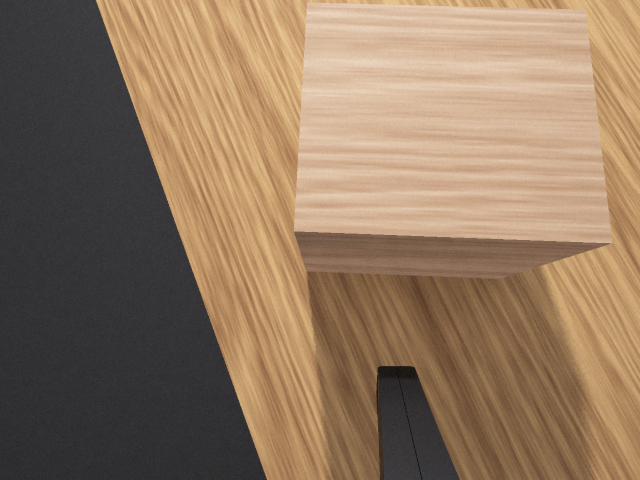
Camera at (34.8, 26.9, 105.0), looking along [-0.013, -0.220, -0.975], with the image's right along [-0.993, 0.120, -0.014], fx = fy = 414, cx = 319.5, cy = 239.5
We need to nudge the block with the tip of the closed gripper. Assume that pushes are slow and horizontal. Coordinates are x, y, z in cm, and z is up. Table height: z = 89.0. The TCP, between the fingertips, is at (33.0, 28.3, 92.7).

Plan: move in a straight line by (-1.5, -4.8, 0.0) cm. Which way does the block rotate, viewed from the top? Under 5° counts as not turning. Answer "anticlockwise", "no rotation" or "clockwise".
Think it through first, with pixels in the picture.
The push goes from (394, 376) to (415, 208).
In the picture, it goes mostly up.
The center of mass is at (419, 164). Projected to the push's height, it's at (422, 159).
The push's line passes through the center of mass.
Pushing up, through the center of mass, slides it with almost no turn.
Answer: no rotation

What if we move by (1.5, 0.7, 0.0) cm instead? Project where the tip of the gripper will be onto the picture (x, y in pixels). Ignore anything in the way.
(343, 410)

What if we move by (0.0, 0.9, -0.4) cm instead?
(396, 407)

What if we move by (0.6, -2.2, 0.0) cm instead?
(360, 300)
